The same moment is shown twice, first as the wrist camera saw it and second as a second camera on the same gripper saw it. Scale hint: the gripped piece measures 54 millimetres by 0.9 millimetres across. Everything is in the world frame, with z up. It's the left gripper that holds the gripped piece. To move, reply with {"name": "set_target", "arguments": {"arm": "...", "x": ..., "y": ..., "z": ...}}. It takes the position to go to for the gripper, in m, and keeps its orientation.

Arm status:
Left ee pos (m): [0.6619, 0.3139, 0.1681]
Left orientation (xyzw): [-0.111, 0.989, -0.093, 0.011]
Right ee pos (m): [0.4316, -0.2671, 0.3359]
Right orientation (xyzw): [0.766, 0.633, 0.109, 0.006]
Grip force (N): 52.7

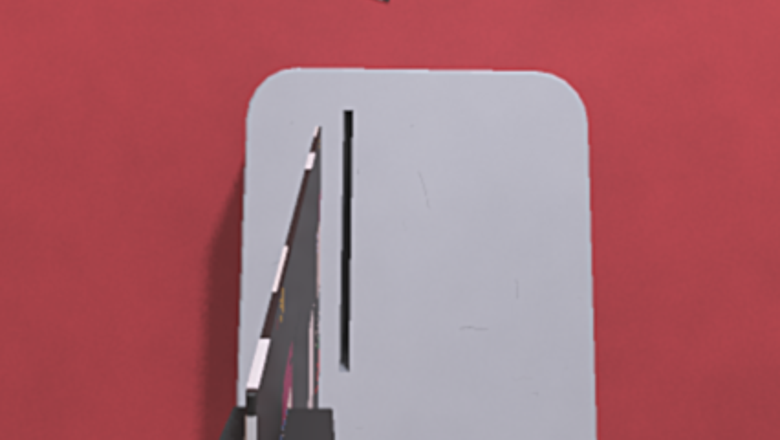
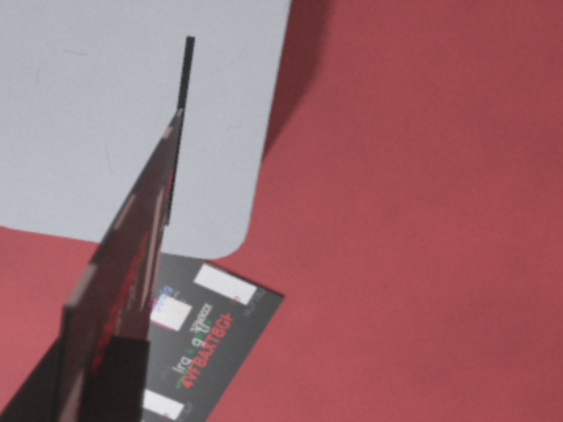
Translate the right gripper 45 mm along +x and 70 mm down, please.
{"name": "set_target", "arguments": {"arm": "right", "x": 0.4766, "y": -0.2671, "z": 0.2659}}
